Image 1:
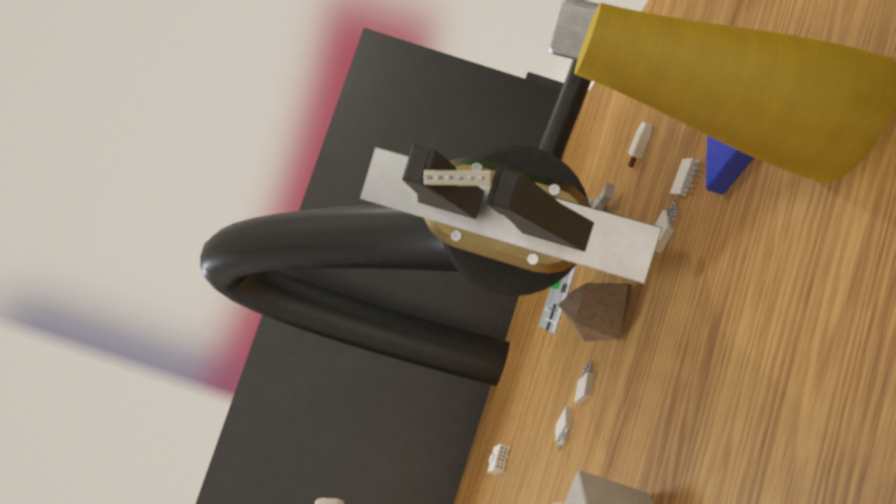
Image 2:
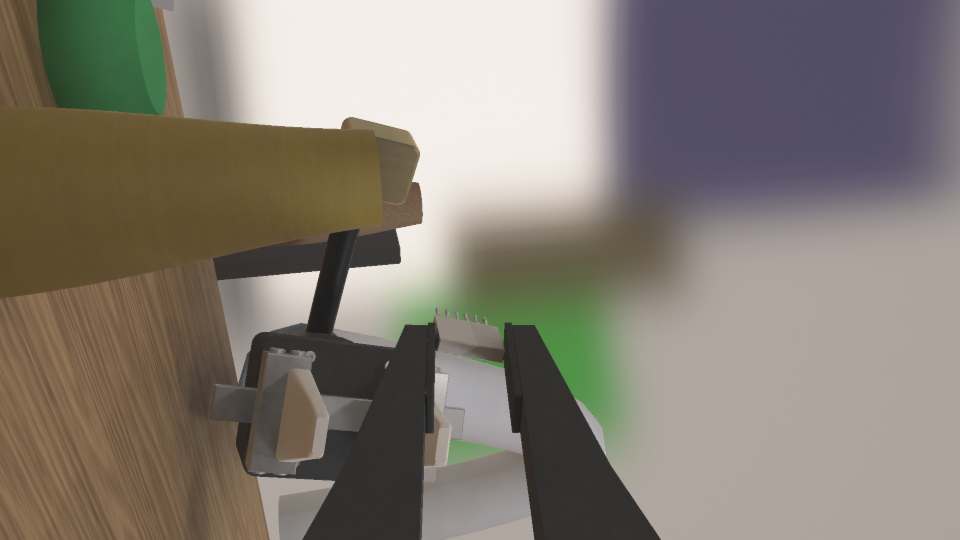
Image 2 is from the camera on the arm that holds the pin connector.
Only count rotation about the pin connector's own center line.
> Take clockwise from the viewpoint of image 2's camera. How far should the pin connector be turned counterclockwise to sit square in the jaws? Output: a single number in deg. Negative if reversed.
15
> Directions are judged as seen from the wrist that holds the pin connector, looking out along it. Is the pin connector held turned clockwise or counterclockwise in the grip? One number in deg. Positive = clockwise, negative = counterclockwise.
15
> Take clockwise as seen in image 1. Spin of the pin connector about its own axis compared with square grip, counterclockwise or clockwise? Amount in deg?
counterclockwise, 15°
